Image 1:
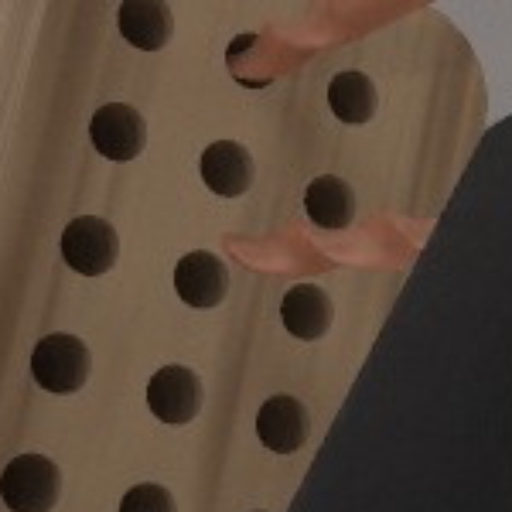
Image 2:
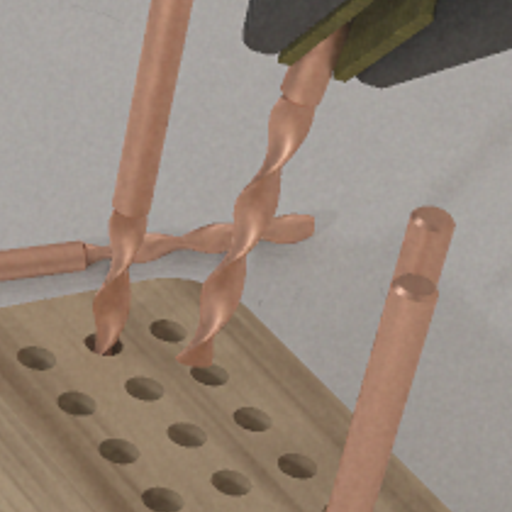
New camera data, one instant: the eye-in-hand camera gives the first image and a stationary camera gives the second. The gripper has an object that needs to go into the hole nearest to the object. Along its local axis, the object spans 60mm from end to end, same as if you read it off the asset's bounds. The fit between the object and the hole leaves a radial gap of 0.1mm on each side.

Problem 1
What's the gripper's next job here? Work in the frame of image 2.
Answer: Swing the object's back end 8° left, pivoting on its leading end. Shift the object 1.1 mm right and 0.6 mm to the far side. Then slide it straight in.
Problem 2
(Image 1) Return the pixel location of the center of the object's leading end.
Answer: (242, 252)
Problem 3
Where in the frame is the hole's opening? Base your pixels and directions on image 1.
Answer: (201, 279)
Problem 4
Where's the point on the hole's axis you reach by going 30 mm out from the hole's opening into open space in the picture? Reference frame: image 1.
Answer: (388, 217)
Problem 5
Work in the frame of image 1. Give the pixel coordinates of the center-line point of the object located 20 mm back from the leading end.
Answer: (399, 237)
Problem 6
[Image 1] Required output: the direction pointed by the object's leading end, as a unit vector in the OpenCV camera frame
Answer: [-0.63, 0.06, 0.77]
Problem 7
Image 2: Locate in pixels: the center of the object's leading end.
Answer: (193, 361)
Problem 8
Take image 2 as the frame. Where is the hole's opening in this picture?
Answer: (187, 434)
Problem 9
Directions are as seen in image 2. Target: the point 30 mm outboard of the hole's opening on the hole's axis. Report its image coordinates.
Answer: (241, 202)
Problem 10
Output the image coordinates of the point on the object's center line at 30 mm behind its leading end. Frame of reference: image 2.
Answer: (289, 123)
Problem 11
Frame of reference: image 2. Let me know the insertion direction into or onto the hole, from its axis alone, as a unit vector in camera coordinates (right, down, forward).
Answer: [-0.21, 0.75, 0.63]
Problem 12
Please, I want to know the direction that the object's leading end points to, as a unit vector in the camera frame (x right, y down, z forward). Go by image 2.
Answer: [-0.34, 0.73, 0.59]
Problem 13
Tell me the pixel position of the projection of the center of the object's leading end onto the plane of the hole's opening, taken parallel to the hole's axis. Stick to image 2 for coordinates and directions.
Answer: (176, 435)
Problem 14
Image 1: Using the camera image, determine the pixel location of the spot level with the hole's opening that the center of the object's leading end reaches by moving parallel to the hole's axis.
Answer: (187, 271)
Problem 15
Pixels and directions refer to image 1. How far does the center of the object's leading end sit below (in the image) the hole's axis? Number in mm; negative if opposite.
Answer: -0.9
